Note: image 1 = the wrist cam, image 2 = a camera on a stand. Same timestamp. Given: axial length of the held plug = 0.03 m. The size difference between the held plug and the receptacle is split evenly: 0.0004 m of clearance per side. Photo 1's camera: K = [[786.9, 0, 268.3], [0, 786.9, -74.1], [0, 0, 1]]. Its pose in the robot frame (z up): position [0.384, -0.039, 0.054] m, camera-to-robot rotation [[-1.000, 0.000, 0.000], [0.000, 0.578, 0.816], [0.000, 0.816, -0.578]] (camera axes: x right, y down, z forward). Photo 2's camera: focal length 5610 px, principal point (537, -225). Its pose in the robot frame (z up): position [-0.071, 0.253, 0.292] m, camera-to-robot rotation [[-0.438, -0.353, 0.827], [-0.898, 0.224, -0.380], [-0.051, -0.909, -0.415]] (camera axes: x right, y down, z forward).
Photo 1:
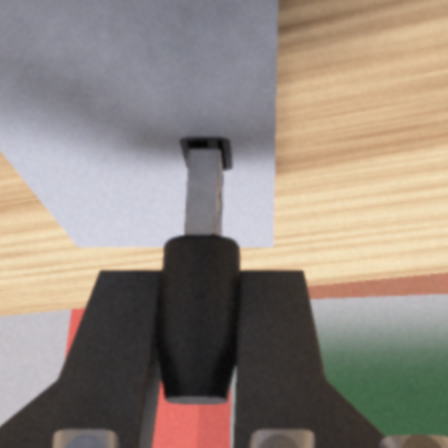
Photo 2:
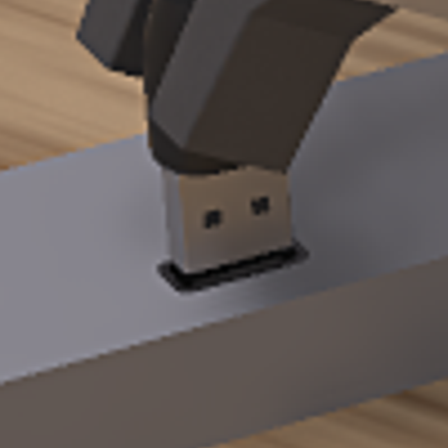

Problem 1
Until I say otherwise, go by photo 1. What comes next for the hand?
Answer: It's lined up and straight, so push it straight in.
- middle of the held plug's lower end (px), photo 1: (207, 162)
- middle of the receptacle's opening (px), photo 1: (207, 154)
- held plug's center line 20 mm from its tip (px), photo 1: (200, 310)
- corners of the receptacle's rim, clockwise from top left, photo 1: (186, 139), (222, 139), (226, 168), (193, 168)
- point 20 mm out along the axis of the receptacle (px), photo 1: (200, 300)
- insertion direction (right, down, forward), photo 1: [0.00, -0.82, 0.58]
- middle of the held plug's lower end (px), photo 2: (231, 252)
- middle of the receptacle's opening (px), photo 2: (233, 262)
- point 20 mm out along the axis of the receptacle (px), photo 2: (218, 86)
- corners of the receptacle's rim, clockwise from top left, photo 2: (165, 267), (280, 235), (301, 257), (185, 289)
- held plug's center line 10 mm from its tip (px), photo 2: (224, 165)
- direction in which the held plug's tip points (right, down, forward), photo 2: [0.05, 0.91, 0.41]
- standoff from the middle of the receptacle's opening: 1.1 mm
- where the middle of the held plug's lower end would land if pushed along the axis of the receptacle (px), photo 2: (232, 262)
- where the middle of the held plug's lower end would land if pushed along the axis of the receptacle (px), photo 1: (207, 154)
